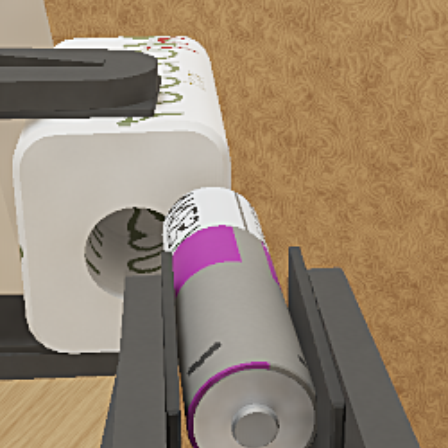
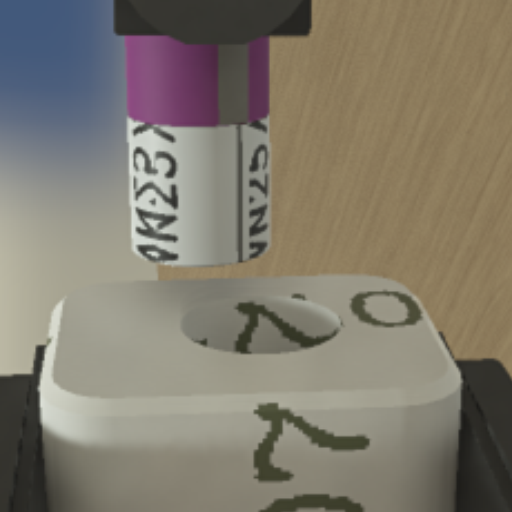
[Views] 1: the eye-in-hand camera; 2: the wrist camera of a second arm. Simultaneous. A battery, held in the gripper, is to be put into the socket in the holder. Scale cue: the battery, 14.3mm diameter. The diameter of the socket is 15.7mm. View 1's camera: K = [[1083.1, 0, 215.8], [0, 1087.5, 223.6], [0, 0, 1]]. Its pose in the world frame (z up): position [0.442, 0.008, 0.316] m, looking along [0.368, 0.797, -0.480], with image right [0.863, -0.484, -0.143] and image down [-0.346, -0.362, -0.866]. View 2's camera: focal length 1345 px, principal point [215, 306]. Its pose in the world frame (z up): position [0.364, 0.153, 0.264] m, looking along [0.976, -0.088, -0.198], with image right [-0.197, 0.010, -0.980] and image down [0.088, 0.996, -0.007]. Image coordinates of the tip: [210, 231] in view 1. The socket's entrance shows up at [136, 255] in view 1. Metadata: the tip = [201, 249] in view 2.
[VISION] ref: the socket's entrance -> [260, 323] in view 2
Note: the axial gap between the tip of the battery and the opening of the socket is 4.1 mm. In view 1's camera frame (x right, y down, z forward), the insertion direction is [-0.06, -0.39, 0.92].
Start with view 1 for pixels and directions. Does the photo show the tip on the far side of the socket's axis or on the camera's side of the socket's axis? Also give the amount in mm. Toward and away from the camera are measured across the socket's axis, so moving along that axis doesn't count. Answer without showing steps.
camera's side, 5.0 mm
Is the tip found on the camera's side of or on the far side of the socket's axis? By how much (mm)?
camera's side, 5.0 mm
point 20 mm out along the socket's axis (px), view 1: [135, 317]
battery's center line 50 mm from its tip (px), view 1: [254, 422]
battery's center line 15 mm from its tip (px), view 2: [198, 105]
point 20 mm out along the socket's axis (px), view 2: [259, 120]
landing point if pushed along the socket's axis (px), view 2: [202, 286]
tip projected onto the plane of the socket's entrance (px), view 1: [209, 220]
